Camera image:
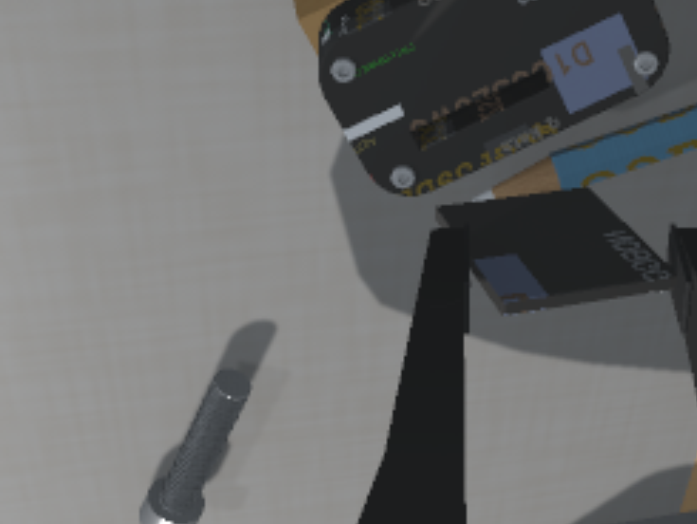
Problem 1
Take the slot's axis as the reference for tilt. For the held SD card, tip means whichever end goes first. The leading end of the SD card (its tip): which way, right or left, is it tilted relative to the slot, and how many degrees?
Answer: Left, 12°
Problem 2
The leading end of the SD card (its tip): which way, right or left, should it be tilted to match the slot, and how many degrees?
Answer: Right, 12°
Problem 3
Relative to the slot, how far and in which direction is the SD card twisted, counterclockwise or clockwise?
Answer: It's twisted 25° clockwise.
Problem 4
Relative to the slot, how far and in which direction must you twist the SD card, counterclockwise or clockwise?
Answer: Twist it 25° counterclockwise.
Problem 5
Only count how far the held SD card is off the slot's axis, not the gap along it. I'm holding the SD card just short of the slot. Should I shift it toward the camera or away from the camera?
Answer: I should shift it away from the camera.
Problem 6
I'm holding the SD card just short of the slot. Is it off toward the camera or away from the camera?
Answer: It's off toward the camera.
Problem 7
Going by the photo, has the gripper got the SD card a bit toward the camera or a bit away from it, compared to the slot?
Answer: A bit toward the camera, 0.9 mm.
